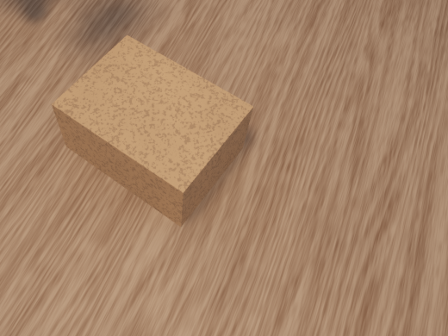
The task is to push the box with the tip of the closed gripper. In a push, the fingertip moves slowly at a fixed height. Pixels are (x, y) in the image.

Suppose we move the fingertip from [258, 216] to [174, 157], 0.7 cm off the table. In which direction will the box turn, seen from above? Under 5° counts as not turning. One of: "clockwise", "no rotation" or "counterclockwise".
no rotation

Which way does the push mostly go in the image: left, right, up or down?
left
